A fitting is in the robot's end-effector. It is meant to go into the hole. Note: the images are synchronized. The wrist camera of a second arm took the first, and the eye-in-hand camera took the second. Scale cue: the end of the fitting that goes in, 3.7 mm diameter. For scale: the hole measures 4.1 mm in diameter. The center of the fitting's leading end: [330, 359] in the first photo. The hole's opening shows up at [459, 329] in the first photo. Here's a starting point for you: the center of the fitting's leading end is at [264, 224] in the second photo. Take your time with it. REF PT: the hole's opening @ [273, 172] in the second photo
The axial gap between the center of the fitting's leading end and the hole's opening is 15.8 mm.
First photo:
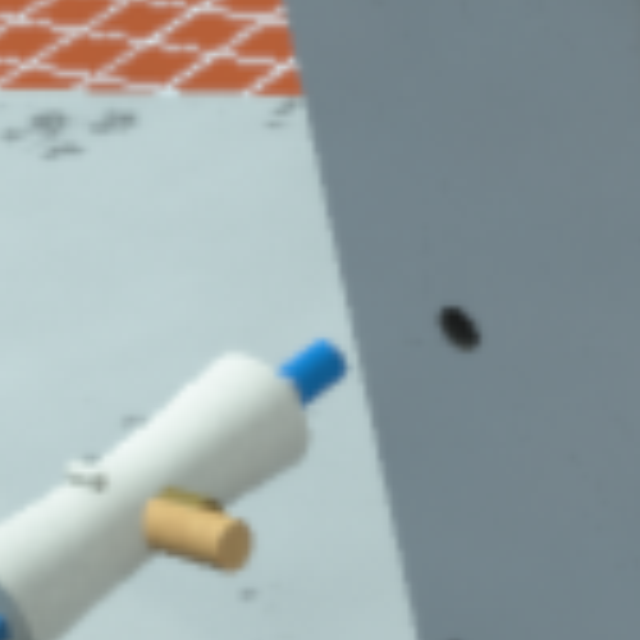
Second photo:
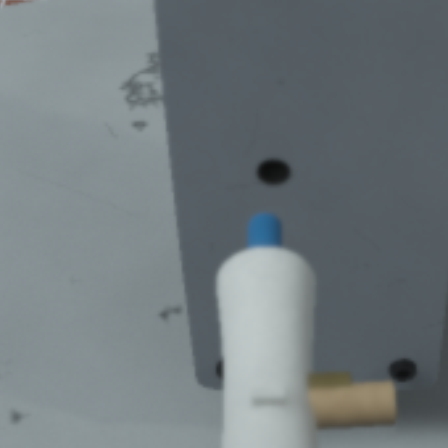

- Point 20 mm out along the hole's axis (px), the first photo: [312, 436]
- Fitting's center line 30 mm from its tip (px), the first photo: [94, 533]
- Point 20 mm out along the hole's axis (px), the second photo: [267, 282]
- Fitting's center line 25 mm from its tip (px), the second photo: [269, 393]
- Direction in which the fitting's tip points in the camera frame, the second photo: [-0.06, -0.46, 0.89]
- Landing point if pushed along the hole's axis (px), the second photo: [270, 140]
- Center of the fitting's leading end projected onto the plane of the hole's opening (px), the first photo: [447, 276]

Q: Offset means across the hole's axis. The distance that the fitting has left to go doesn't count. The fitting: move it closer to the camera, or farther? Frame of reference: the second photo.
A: Farther

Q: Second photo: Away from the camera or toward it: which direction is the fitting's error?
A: Toward the camera.

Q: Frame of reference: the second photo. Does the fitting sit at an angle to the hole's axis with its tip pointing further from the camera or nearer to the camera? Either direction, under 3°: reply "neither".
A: neither

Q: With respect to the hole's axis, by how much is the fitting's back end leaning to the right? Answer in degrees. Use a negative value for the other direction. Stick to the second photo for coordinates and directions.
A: 3.2

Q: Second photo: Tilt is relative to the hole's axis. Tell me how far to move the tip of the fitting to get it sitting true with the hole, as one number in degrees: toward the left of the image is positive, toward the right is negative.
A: -3.2°

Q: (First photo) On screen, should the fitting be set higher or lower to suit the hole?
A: lower

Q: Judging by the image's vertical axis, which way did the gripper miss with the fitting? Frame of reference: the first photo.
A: Up
